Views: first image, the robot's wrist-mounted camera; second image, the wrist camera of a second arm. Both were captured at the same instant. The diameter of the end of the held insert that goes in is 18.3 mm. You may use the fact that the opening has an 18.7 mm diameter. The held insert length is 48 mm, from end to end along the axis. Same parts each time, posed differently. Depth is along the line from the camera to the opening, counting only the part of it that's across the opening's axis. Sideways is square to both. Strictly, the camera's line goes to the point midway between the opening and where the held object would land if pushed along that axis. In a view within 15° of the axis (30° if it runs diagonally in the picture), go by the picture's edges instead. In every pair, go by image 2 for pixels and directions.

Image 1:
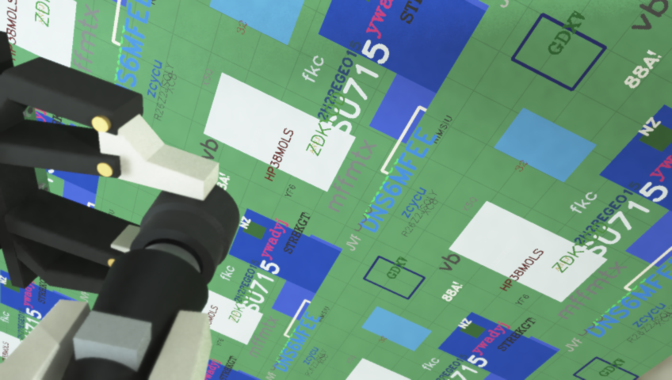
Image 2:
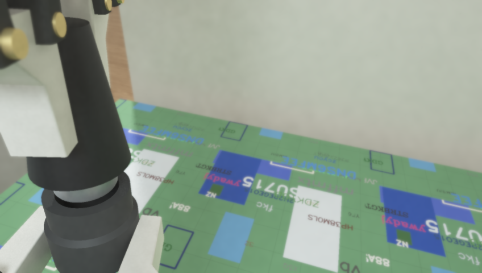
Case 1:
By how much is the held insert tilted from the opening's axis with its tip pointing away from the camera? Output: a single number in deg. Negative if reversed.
0

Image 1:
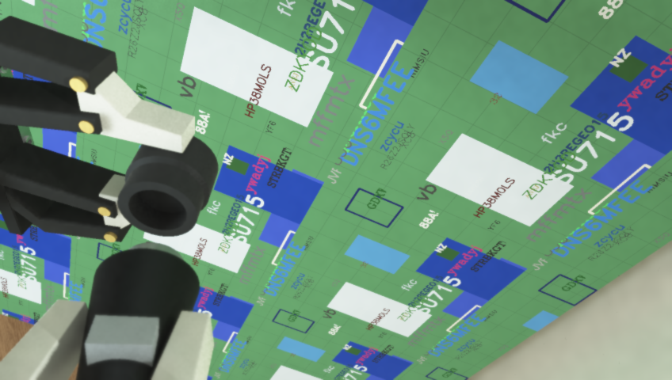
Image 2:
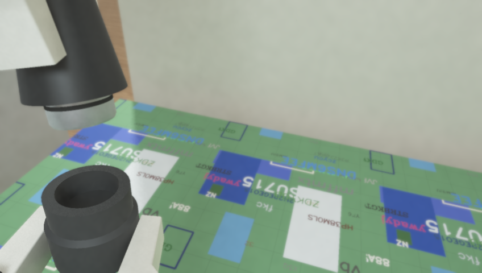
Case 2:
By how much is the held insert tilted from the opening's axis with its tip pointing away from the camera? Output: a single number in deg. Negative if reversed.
-11

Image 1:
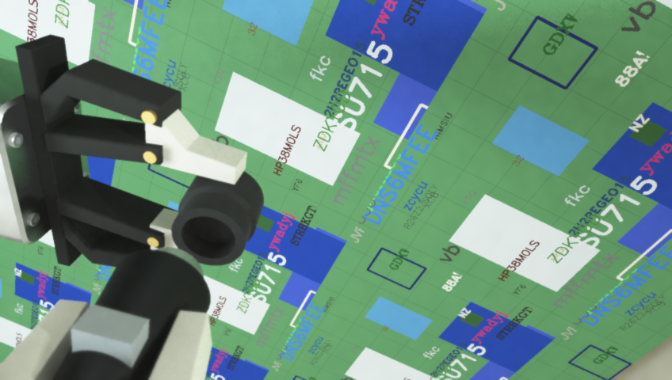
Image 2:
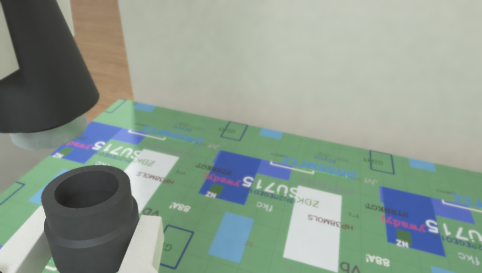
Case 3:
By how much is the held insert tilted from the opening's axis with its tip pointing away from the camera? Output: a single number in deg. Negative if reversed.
1
